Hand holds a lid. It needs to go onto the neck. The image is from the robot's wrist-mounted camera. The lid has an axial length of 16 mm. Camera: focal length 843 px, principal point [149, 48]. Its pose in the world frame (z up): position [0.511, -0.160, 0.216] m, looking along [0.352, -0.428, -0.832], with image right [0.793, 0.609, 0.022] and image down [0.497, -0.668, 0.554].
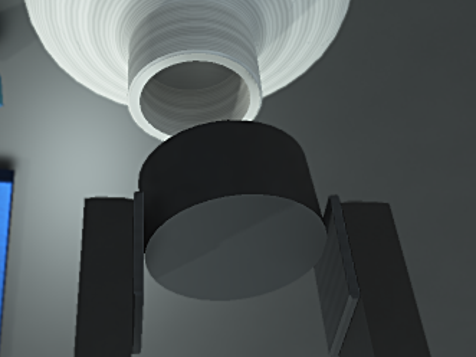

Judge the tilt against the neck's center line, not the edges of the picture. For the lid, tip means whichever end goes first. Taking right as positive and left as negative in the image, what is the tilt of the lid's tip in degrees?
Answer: -4.2°
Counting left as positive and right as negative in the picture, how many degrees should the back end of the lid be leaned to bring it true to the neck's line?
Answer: 4.2°
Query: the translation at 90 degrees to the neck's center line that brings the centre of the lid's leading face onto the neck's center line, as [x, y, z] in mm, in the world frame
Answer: [-3.2, -2.5, -0.1]
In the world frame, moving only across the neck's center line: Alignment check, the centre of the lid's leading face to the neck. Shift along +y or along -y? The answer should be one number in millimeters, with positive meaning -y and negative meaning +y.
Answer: +2.5
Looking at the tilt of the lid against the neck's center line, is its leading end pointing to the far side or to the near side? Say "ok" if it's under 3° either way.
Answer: ok
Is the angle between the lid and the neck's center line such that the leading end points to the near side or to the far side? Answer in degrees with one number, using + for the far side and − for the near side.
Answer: -1.5
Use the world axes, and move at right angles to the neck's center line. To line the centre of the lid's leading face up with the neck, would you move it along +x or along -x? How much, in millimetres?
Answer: 3.2 mm -x
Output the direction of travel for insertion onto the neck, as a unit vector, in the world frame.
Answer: [-0.07, 0.12, -0.99]
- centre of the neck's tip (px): [194, 101]
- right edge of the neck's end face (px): [259, 97]
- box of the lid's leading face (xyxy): [138, 118, 305, 226]
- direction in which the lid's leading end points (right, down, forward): [-0.08, -0.67, 0.73]
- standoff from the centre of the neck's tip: 19.0 mm
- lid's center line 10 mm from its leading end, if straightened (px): [226, 221]
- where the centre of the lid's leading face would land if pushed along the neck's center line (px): [215, 101]
